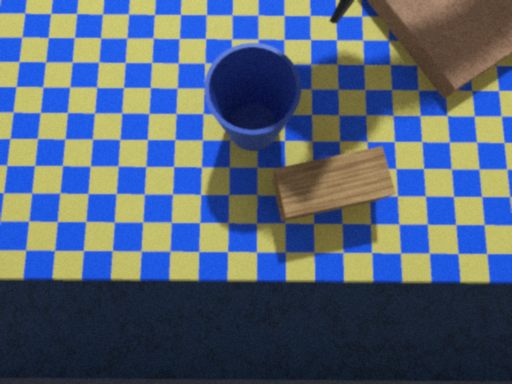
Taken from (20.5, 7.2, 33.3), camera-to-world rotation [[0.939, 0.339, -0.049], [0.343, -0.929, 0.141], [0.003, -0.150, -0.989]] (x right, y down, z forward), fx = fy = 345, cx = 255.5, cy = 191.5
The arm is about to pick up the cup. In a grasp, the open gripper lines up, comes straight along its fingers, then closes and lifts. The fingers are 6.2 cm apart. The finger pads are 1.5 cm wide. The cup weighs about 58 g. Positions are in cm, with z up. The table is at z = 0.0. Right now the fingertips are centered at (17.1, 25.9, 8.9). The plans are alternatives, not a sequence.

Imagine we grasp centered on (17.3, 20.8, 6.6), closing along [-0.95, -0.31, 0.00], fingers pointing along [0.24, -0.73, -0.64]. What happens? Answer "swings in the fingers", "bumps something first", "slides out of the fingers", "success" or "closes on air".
bumps something first

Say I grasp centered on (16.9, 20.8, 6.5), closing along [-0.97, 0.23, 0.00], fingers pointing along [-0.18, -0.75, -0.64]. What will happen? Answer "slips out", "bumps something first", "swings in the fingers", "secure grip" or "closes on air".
slips out
